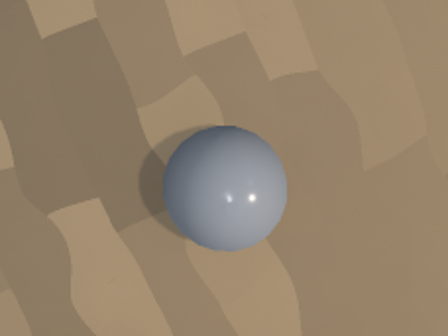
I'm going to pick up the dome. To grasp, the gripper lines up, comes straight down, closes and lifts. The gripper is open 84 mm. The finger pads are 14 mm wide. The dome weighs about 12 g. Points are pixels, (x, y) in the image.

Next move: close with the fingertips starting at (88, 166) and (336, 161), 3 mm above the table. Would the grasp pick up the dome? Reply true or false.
true
